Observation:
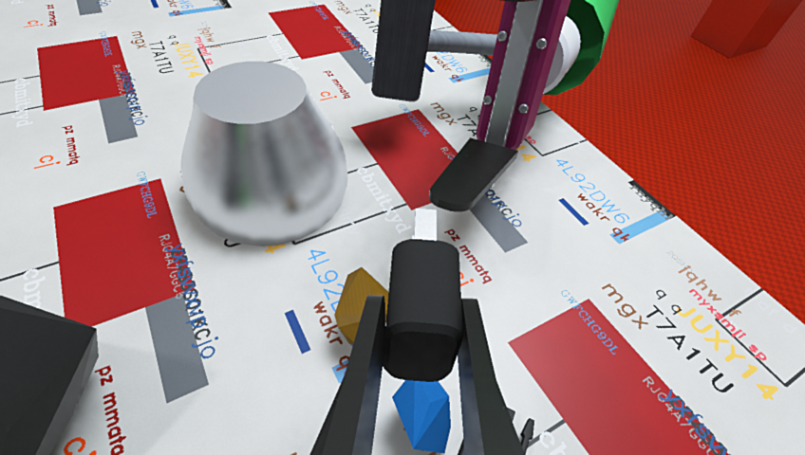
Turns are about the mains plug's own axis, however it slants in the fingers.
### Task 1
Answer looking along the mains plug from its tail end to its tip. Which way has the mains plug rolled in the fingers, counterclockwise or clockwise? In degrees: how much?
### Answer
5° clockwise
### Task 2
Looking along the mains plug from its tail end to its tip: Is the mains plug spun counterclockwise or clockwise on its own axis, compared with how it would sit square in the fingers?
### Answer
clockwise
